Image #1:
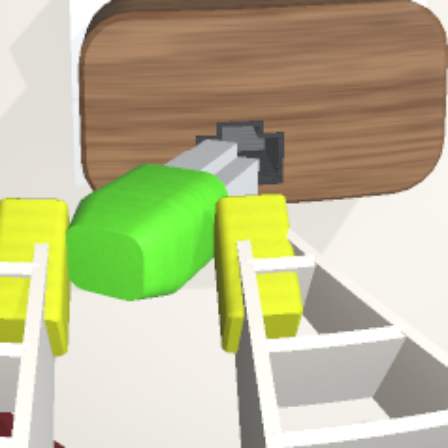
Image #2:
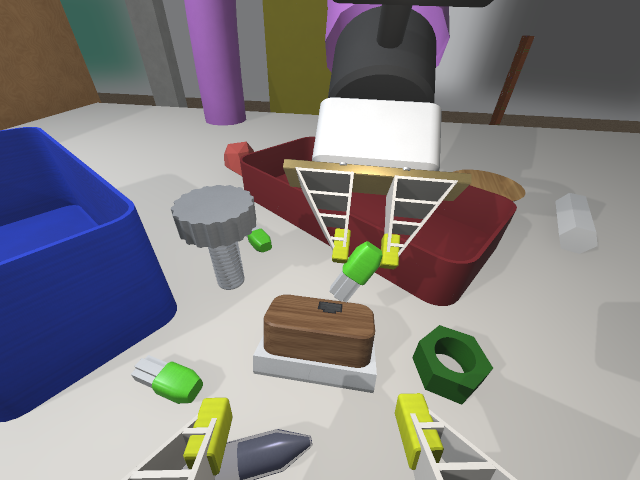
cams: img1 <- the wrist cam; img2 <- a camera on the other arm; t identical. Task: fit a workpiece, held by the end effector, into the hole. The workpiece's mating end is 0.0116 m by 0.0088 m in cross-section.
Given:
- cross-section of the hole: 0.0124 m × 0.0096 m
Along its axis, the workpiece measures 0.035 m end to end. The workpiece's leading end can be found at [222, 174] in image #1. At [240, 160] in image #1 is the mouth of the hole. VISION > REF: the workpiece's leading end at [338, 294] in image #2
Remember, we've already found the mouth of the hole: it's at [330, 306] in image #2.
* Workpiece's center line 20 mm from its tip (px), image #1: [162, 220]
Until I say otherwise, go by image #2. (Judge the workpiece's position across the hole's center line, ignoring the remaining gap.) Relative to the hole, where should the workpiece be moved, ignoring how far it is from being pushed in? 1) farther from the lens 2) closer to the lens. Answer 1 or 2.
1
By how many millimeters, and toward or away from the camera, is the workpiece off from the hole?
1 mm toward the camera.
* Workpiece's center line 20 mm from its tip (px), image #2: [358, 268]
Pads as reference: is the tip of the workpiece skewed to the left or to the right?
Left
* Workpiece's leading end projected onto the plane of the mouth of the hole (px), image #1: [216, 154]
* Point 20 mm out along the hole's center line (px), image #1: [257, 207]
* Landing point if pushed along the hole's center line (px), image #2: [336, 308]
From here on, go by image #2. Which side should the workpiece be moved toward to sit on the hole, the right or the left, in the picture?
left
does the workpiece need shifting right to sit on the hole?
no
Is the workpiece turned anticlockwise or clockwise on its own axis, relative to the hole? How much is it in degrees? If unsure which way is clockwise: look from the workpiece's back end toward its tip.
0 degrees
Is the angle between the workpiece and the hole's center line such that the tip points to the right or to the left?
Left
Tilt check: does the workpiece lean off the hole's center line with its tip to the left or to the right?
Left
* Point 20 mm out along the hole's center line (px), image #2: [333, 276]
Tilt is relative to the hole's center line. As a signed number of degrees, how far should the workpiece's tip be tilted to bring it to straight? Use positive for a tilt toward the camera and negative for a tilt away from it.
+2°
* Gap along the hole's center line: 9 mm
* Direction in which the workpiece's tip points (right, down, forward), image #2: [-0.53, 0.77, 0.36]
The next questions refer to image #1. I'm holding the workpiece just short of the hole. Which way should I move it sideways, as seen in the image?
Right.
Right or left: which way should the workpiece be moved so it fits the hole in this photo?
right
